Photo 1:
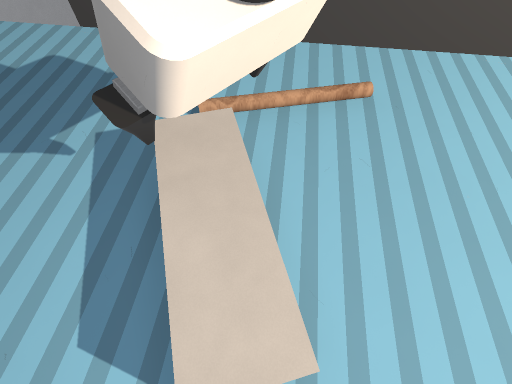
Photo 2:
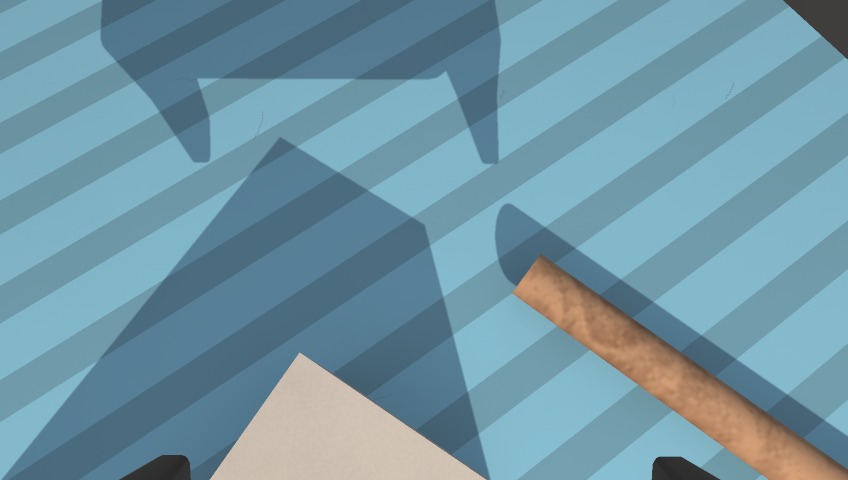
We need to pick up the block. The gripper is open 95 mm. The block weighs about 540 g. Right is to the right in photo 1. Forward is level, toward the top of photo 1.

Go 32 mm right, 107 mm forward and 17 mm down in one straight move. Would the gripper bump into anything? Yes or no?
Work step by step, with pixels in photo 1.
Path of the gripper's tip: [204, 100] to [249, 46]
Height above the table: 68 mm to 51 mm
Nothing is in the way.
Answer: No
